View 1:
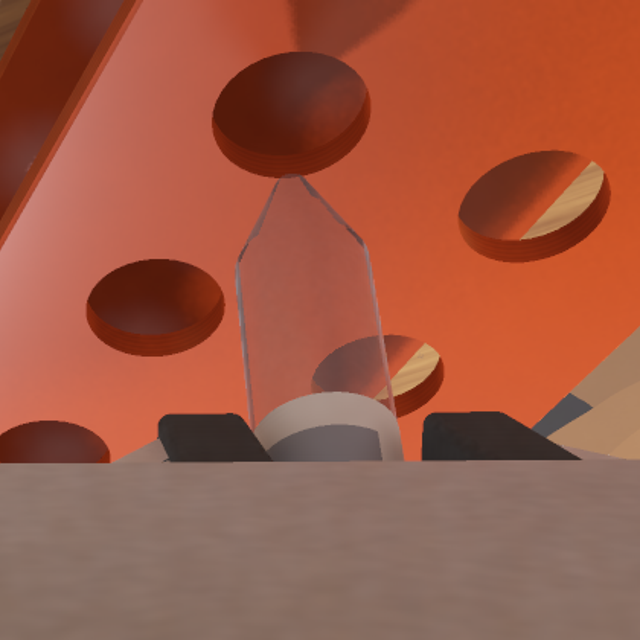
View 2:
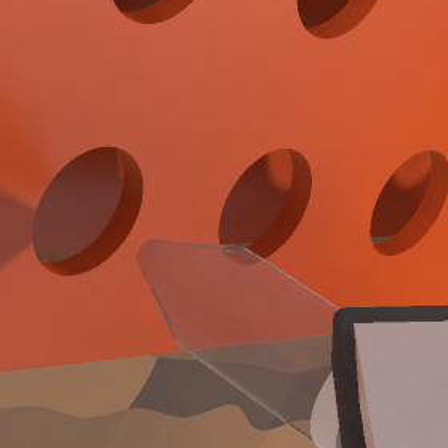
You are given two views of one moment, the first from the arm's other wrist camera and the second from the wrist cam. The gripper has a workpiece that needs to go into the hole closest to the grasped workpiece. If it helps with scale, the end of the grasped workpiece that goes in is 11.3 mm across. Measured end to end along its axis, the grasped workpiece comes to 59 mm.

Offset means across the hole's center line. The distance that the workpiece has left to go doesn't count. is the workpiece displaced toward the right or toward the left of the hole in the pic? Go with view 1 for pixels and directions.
toward the left

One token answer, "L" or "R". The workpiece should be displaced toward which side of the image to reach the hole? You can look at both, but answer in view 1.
R

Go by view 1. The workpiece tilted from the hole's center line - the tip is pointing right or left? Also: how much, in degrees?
0°
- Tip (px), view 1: (291, 186)
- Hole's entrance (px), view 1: (291, 117)
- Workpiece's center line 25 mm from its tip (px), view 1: (319, 402)
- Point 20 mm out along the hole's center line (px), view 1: (313, 275)
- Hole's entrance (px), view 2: (88, 212)
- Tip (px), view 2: (147, 252)
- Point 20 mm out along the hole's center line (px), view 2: (221, 302)
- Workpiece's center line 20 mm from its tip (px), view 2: (287, 348)
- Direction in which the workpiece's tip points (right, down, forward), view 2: [-0.66, -0.49, 0.57]
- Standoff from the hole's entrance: 8.4 mm
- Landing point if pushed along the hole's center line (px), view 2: (93, 215)
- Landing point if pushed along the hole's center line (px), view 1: (282, 122)
